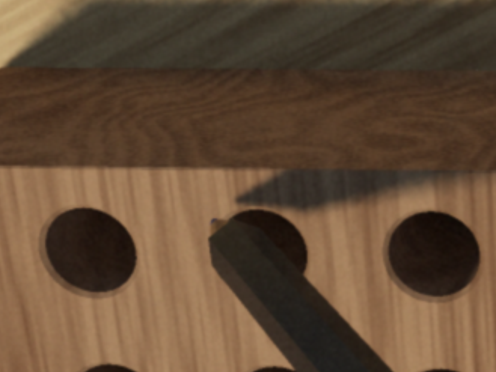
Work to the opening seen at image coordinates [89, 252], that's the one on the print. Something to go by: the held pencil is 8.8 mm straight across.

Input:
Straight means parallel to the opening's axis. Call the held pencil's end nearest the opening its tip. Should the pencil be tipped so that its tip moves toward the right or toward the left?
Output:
Its tip should move toward the right.

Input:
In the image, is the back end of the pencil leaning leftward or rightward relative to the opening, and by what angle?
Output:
Rightward, 33°

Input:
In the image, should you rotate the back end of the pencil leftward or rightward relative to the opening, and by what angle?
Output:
Leftward, 33°

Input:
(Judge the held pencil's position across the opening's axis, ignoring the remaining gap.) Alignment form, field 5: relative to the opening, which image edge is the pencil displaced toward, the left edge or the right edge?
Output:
Right edge

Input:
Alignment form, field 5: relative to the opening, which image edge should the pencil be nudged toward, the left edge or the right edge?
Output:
Left edge

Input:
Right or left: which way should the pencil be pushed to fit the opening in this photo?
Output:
It should be pushed to the left.

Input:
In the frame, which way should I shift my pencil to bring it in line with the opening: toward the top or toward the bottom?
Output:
bottom

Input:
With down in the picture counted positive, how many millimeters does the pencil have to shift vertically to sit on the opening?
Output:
7.7 mm

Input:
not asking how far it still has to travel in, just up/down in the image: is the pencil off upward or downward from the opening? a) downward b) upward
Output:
b
